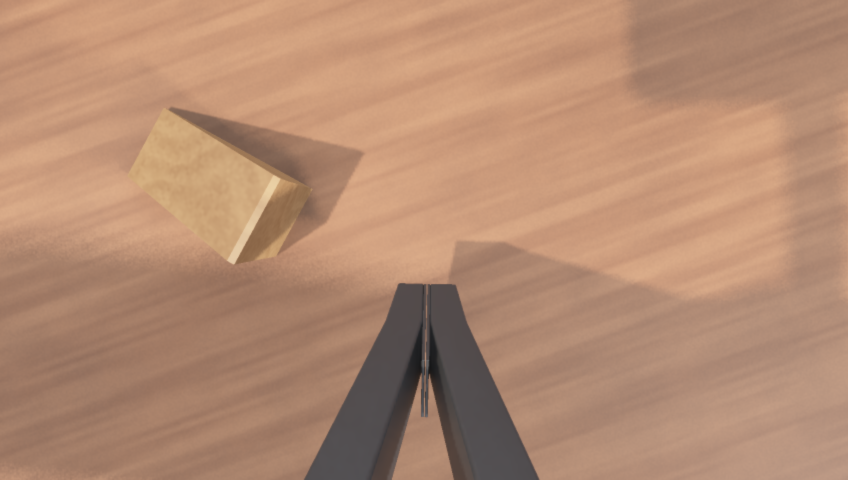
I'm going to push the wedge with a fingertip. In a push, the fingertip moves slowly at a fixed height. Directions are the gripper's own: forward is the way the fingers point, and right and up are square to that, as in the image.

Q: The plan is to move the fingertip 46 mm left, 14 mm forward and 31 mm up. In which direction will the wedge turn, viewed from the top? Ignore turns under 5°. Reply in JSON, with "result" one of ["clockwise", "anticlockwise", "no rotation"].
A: {"result": "anticlockwise"}

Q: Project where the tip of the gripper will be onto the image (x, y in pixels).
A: (254, 176)

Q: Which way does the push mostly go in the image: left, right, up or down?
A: left

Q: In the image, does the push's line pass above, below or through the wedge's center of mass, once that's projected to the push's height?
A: Above it
